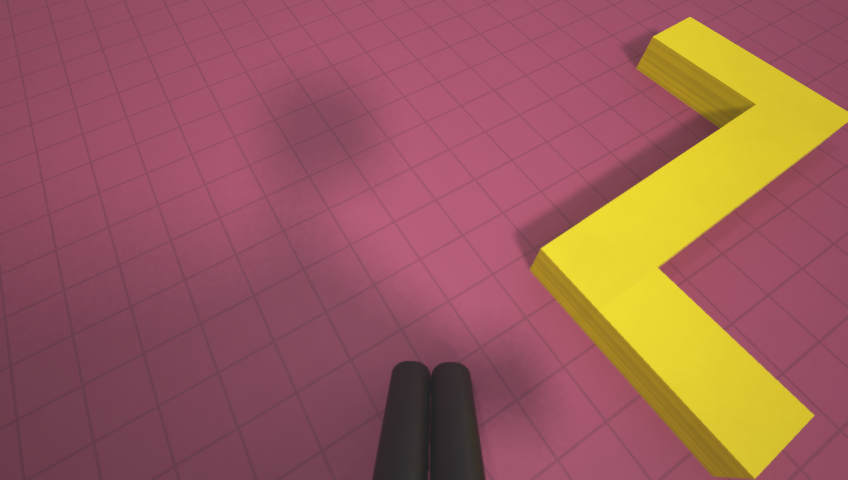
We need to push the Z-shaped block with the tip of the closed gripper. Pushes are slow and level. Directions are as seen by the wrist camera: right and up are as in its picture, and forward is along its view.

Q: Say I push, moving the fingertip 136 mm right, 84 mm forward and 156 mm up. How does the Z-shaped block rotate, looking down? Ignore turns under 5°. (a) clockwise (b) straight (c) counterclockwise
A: a
